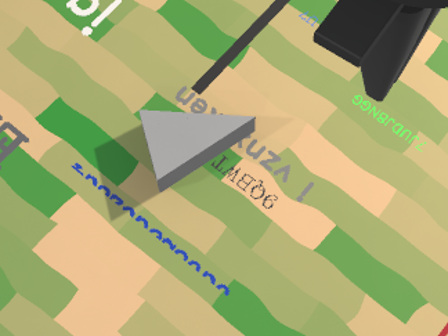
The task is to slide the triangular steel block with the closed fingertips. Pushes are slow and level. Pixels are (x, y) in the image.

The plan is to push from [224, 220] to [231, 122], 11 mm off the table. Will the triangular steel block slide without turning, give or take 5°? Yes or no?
No
